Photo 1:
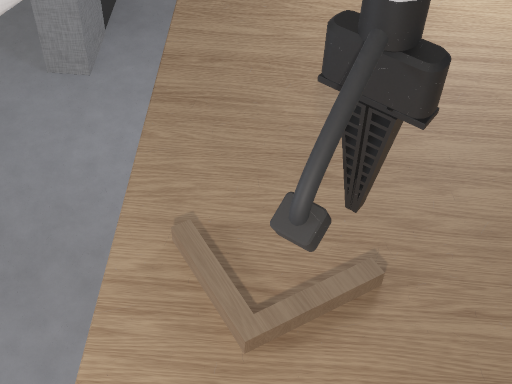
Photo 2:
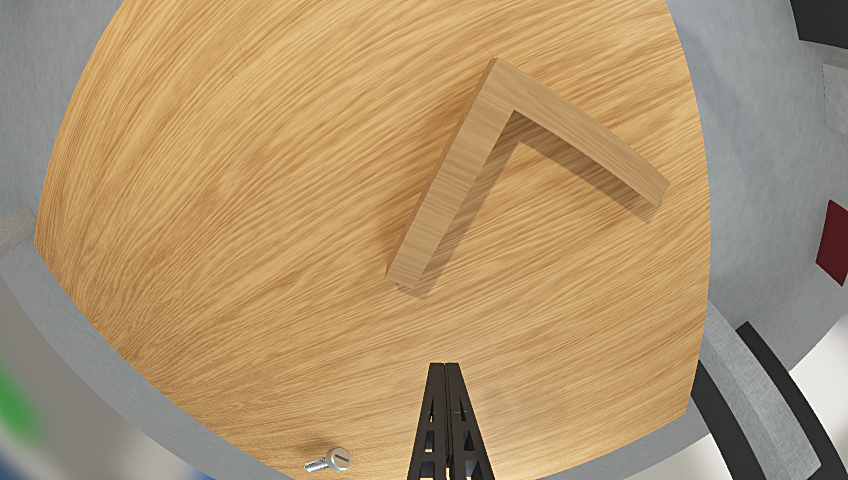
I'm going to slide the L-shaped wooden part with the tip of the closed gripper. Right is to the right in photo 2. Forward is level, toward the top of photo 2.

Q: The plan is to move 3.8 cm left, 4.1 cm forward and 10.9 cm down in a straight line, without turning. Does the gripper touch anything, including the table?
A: No
